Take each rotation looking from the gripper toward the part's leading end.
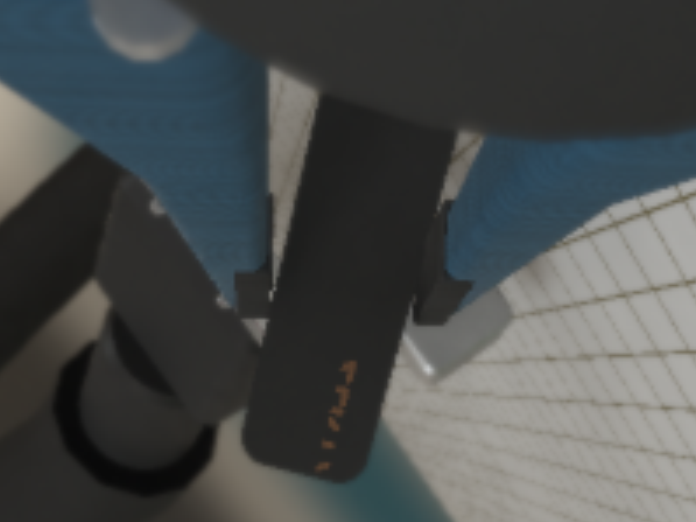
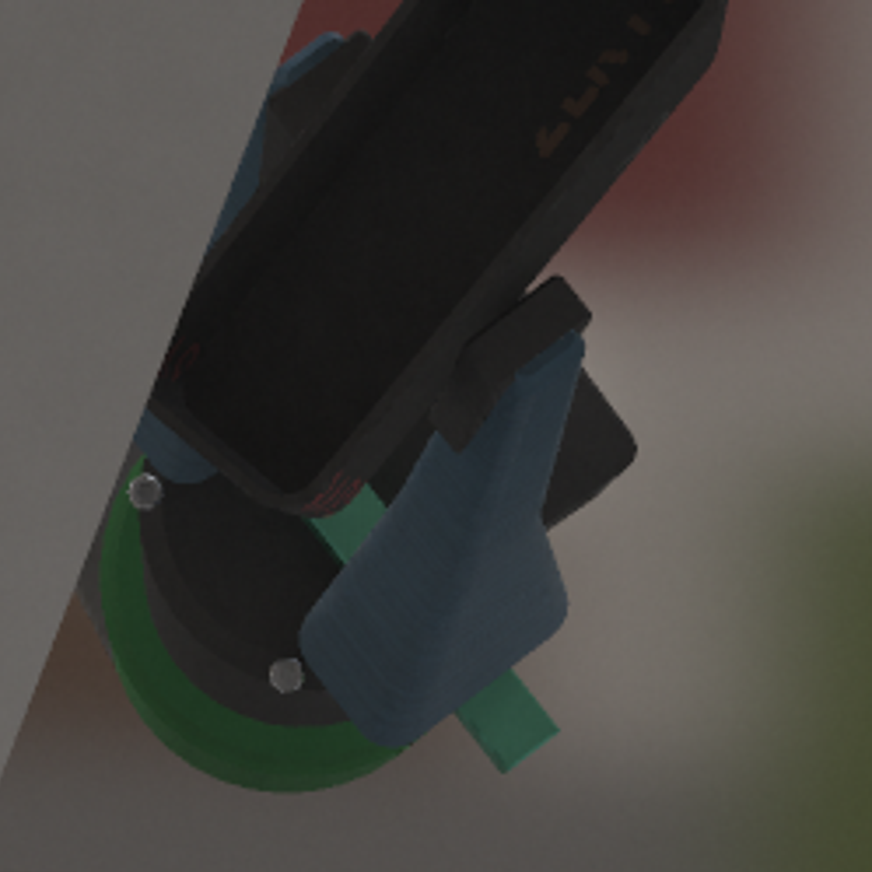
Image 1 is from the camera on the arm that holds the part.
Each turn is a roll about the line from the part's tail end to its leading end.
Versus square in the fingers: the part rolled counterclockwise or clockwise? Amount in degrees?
Clockwise, 12°
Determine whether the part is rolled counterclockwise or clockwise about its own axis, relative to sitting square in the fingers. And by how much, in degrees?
Clockwise, 12°
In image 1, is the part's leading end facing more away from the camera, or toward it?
Away
